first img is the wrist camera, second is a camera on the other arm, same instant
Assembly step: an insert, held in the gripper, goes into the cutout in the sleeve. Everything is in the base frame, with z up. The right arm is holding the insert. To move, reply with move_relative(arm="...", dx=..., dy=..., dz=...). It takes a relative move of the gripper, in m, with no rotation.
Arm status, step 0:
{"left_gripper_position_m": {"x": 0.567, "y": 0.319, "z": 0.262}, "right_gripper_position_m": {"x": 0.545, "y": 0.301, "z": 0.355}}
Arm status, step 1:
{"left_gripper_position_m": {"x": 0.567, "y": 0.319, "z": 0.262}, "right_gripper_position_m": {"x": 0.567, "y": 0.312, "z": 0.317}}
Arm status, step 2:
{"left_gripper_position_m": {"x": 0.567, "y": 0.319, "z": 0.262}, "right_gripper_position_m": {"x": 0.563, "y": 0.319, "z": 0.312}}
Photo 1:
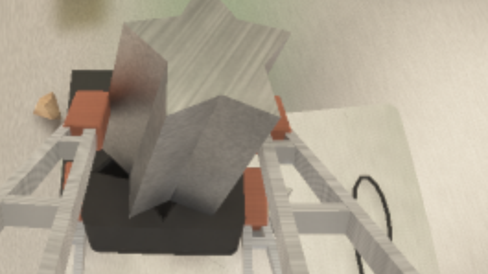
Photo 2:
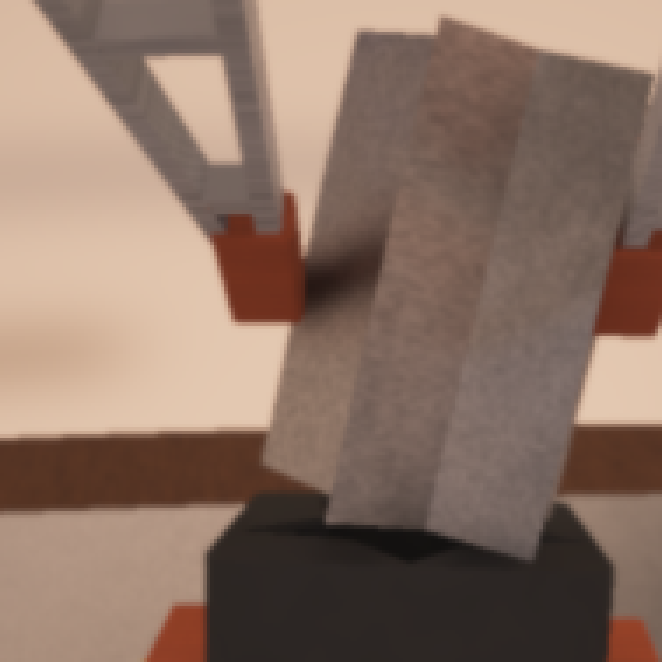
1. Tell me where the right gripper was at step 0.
{"x": 0.545, "y": 0.301, "z": 0.355}
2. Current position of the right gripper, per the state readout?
{"x": 0.563, "y": 0.319, "z": 0.312}
